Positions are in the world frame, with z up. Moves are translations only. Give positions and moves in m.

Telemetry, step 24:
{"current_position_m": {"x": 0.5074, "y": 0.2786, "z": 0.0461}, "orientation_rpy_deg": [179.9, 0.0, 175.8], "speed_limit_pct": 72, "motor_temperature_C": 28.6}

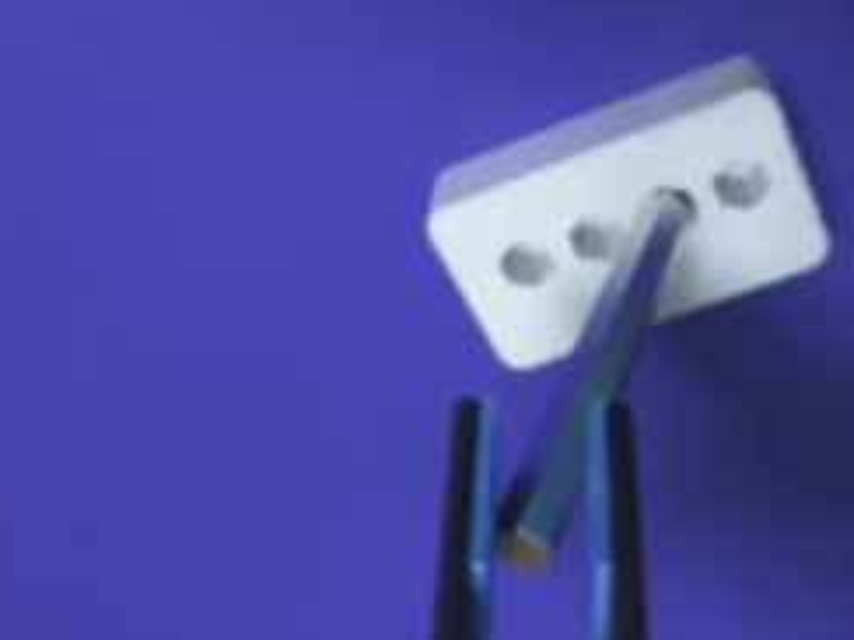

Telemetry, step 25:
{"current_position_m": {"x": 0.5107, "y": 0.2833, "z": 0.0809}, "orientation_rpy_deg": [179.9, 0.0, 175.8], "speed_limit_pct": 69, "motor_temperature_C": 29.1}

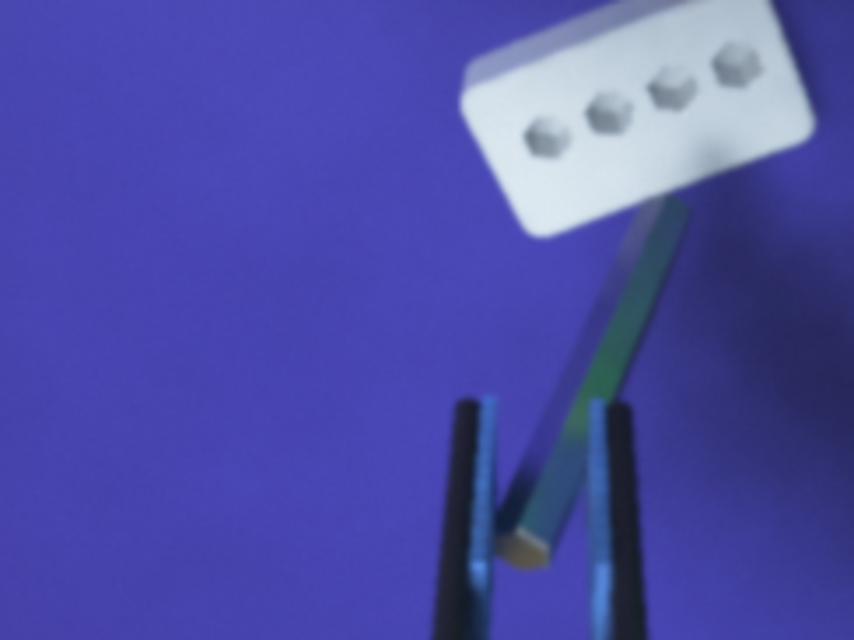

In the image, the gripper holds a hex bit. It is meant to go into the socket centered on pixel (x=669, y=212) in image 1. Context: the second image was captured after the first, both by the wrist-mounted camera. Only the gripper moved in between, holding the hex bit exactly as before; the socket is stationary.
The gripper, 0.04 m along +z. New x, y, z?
{"x": 0.5107, "y": 0.2833, "z": 0.1209}

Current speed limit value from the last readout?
69%

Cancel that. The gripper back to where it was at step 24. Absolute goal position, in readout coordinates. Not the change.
{"x": 0.5074, "y": 0.2786, "z": 0.0461}
